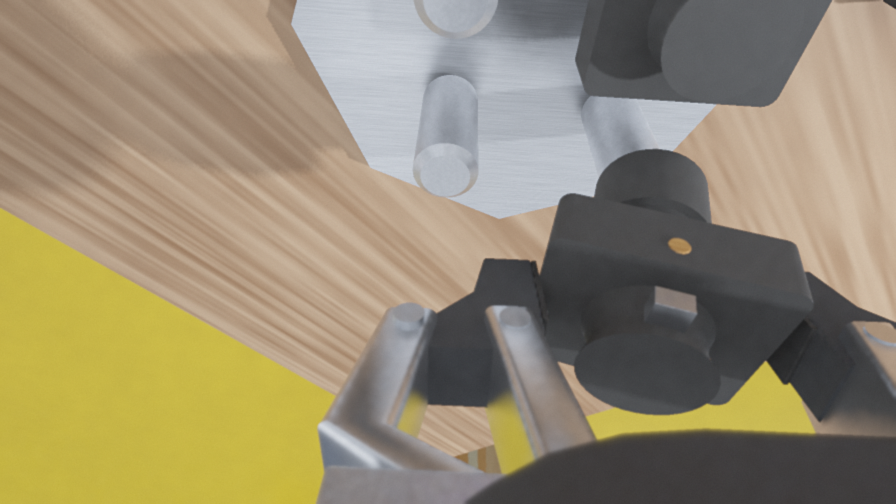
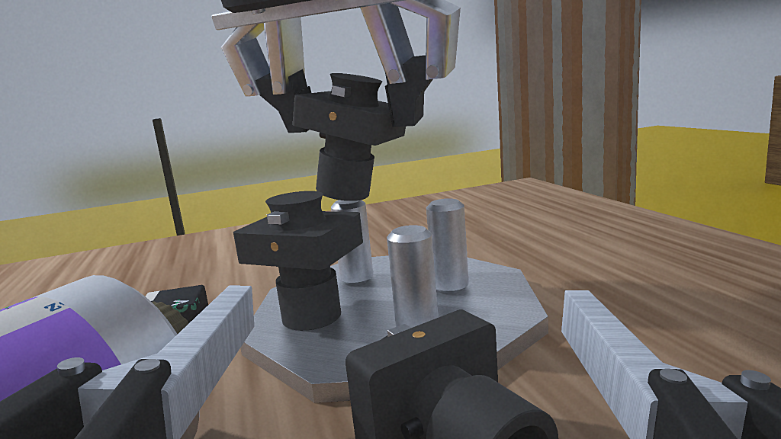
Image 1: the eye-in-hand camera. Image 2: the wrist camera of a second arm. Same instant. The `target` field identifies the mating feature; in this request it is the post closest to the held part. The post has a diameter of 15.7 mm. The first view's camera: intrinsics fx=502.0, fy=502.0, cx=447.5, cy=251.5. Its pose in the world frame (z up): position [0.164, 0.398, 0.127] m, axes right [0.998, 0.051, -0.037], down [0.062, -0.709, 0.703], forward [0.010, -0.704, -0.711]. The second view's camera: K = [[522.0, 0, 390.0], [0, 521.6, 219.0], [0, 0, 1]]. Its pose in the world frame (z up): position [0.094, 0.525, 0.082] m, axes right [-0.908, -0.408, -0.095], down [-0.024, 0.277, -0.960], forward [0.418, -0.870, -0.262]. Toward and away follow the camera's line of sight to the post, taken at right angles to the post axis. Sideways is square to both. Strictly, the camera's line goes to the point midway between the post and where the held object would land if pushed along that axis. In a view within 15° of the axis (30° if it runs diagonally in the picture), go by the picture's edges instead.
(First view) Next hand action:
Swing the held part's tail end 13° right and 8° farther from the camera, pivoting on its leading end. Shift the held part 1.8 mm left and 1.7 mm farther from the camera. Then guide it straight on.
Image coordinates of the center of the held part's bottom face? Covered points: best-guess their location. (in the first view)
(649, 193)
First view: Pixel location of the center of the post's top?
(638, 189)
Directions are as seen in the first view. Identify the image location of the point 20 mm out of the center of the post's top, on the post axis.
(660, 248)
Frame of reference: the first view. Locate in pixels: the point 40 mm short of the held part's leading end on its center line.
(644, 331)
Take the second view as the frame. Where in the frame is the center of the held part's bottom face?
(342, 191)
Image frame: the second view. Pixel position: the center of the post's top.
(347, 200)
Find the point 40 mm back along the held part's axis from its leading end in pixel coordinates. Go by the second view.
(353, 100)
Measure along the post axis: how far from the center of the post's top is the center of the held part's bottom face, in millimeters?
4.8 mm
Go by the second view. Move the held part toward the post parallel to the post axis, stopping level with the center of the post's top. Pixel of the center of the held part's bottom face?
(343, 202)
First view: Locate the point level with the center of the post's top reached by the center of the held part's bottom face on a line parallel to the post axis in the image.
(644, 180)
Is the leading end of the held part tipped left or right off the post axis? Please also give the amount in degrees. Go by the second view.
left, 13°
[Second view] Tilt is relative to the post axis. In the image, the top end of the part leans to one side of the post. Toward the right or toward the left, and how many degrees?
Toward the right, 13°
